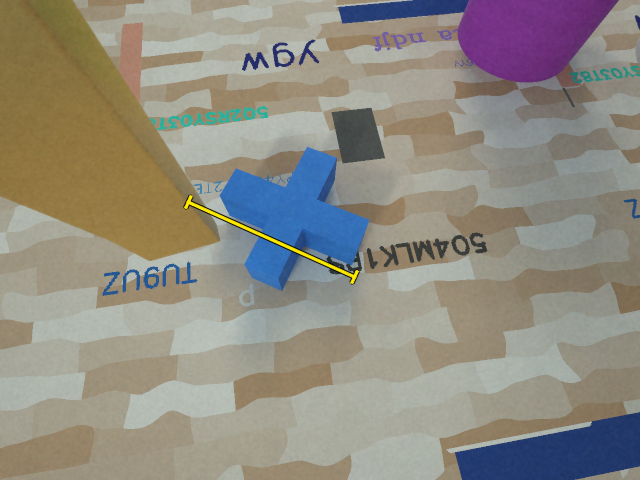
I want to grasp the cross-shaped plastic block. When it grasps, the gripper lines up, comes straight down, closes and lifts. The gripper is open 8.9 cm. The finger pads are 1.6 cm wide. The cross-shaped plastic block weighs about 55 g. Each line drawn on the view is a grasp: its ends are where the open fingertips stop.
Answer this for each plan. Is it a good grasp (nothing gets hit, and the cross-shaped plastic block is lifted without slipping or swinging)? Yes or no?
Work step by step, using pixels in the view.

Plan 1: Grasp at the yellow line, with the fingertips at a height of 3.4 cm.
Open fingertips: (188, 202) and (354, 276)
Way in: clear.
Between the pads: nothing. They close 0.9 cm short of it.
Answer: No
